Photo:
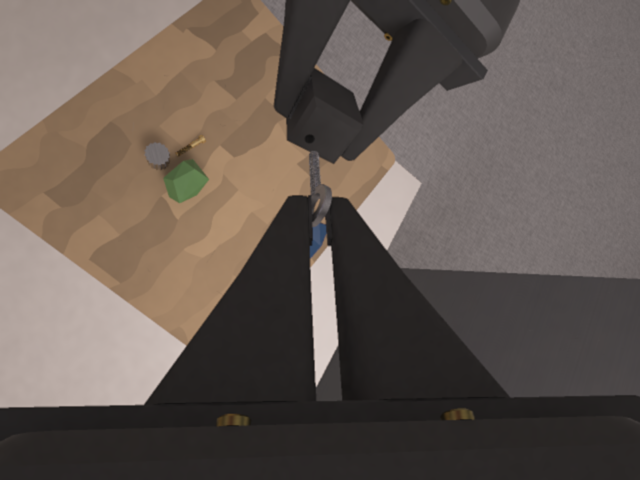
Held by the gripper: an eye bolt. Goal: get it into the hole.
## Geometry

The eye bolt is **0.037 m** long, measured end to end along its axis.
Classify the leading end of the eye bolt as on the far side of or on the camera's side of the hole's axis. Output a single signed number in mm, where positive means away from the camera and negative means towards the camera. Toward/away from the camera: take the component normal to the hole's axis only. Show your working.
Tip at (313, 154), hole at (309, 138)
Gap along the axis ≈ 10.1 mm
Pushed straight in, it lands at (312, 141)
Its miss has a component of 2.3 px away from the camera
Scale that way ≈ 2.15 px/mm
Offset = 2.3 / 2.15 = 1.1 mm
=> 1.1
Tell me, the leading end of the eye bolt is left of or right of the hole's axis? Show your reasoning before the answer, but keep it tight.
Tip at (313, 154), hole at (309, 138)
Gap along the axis ≈ 10.1 mm
Pushed straight in, it lands at (312, 141)
Its miss has a component of 2.4 px right
Scale that way ≈ 2.42 px/mm
Offset = 2.4 / 2.42 = 1.0 mm
=> Right
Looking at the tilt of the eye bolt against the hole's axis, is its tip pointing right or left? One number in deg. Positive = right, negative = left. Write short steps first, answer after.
Tip at (313, 154)
30 mm back along its center line: (316, 206)
If it were straight, that would be at (319, 206)
The difference has a component of 2.6 px left
At about 2.99 px/mm, that's 2.6 / 2.99 = 0.9 mm
Its rear end leans asin(0.9 / 30) = 2° that way, so its tip points right
=> 2
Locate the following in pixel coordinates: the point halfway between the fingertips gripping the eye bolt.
(317, 199)
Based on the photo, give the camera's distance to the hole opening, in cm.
14.4 cm
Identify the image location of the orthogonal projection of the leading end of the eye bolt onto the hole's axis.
(311, 152)
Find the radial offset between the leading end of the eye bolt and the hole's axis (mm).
1.5
